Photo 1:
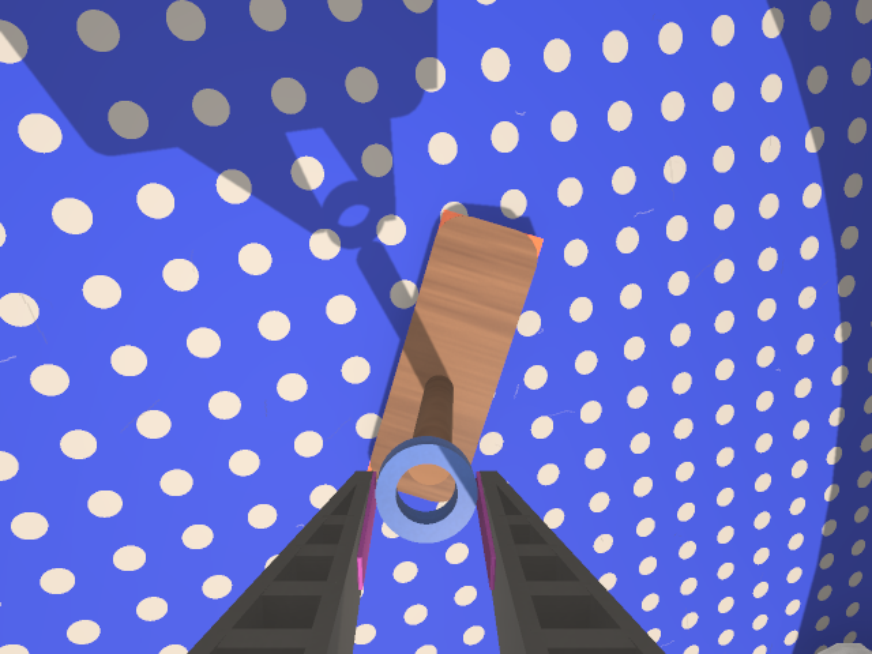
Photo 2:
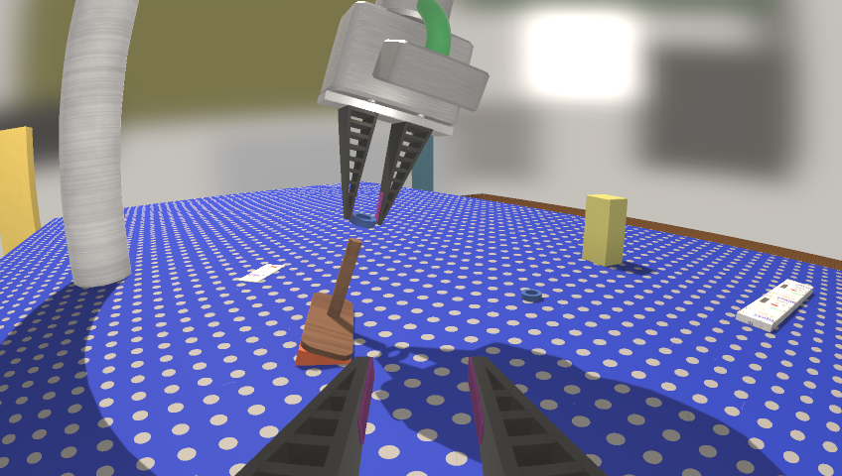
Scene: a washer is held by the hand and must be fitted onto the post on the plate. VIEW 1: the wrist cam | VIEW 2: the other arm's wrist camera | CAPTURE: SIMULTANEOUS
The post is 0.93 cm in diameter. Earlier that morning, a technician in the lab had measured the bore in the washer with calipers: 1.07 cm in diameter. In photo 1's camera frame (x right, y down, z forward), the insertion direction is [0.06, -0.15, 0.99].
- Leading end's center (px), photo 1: x=425, y=482
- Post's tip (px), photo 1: x=429, y=464
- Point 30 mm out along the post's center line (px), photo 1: x=417, y=551
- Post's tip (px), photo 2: x=355, y=240
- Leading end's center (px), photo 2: x=361, y=223
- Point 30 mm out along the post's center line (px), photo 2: x=369, y=197
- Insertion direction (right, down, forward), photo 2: [-0.32, 0.93, 0.17]
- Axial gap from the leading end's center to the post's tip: 12.3 mm
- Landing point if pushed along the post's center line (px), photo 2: x=356, y=241
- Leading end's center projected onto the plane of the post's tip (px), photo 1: x=429, y=455
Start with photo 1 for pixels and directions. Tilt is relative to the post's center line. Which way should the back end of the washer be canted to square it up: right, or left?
It should be canted left.
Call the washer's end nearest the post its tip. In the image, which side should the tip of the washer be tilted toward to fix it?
Right
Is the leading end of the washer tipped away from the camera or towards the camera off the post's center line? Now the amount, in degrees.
5° away
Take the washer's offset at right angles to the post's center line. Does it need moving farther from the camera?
Yes.
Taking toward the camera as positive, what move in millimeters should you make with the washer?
-1.9 mm
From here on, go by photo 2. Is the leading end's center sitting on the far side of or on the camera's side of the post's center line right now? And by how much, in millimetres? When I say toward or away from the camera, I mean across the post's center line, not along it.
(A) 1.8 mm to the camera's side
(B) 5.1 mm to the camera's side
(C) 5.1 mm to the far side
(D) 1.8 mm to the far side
A
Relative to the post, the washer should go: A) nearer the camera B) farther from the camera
B
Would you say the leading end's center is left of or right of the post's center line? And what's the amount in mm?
0.6 mm right
